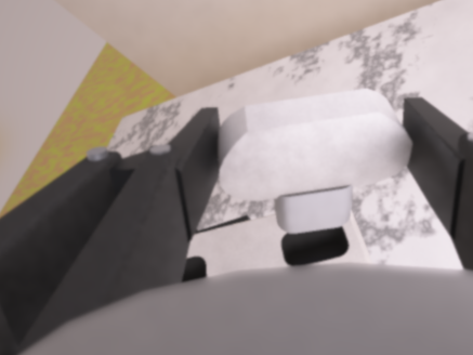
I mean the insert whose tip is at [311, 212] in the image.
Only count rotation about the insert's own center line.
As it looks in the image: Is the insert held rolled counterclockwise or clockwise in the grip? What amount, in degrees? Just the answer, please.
counterclockwise, 9°

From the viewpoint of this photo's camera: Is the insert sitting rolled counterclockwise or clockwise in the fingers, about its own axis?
counterclockwise
